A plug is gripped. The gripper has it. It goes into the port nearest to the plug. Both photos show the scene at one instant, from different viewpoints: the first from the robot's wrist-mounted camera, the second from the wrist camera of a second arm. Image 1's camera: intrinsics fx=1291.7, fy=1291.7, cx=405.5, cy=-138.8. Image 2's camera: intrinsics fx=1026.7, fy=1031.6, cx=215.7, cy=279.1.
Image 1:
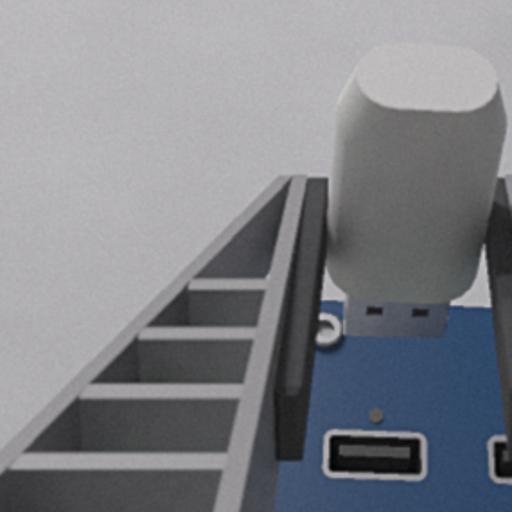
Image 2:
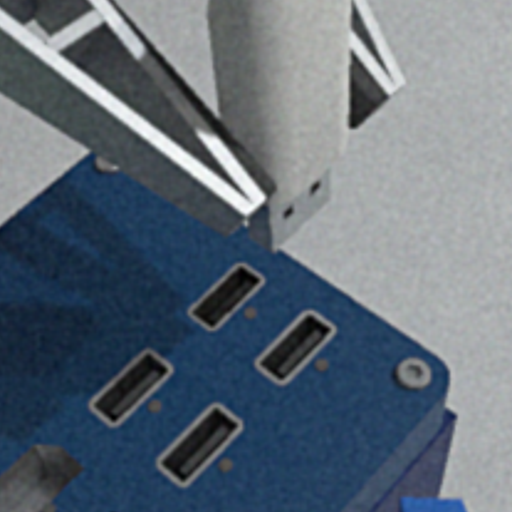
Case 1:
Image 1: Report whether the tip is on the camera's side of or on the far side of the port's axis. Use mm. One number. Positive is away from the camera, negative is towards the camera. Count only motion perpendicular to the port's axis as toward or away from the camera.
0.0
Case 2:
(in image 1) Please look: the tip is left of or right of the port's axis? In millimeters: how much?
Left, 0.1 mm
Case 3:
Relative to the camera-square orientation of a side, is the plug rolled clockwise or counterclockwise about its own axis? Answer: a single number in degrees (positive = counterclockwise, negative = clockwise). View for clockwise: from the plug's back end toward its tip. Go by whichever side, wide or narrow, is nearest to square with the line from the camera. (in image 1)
7
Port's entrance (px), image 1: (375, 454)
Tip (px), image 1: (393, 320)
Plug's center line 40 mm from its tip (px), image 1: (423, 103)
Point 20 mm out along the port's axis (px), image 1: (386, 379)
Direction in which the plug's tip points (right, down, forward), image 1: [-0.08, 0.77, 0.64]
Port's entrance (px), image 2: (295, 346)
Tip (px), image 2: (290, 218)
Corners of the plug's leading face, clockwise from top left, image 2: (247, 237), (306, 183), (331, 199), (273, 255)
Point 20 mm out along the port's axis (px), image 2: (292, 276)
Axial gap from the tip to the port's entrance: 33.6 mm
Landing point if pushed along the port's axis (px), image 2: (295, 346)
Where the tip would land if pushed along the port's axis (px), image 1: (374, 455)
